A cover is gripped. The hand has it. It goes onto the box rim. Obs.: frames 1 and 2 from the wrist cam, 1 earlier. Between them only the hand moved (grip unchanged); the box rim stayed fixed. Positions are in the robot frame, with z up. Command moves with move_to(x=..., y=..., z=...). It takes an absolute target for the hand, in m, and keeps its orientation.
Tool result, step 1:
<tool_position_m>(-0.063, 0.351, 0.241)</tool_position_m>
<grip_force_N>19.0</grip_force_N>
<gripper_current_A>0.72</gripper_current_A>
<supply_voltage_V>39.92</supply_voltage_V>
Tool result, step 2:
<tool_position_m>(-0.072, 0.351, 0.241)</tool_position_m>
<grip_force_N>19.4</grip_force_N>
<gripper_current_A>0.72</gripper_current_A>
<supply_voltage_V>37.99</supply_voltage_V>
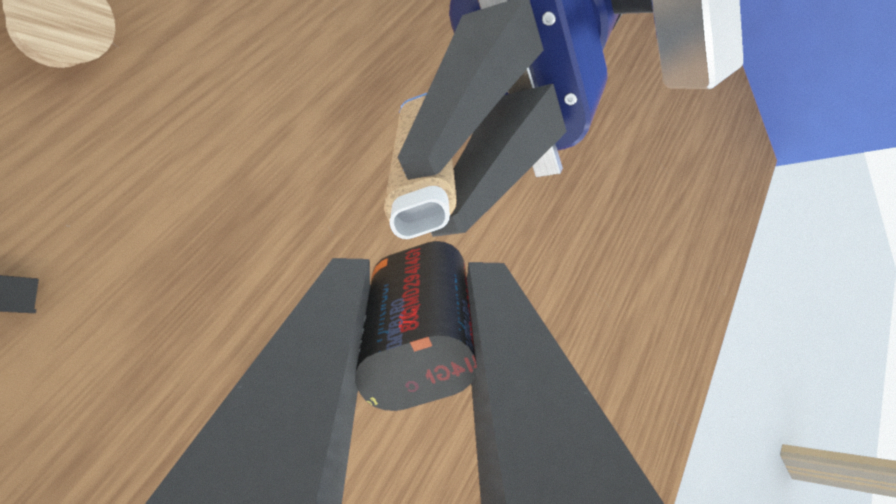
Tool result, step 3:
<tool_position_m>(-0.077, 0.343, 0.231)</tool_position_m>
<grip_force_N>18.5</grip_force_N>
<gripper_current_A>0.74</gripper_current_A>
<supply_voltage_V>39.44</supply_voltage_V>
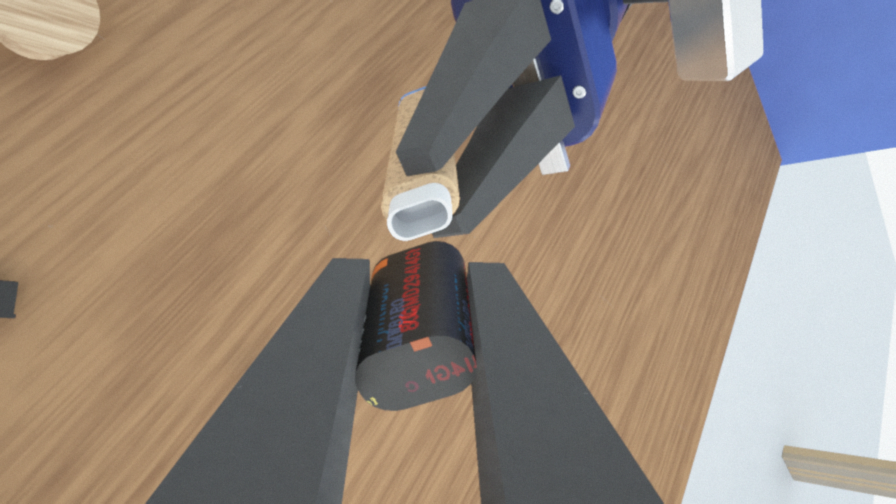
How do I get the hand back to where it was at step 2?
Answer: move_to(x=-0.072, y=0.351, z=0.241)

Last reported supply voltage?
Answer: 39.44 V
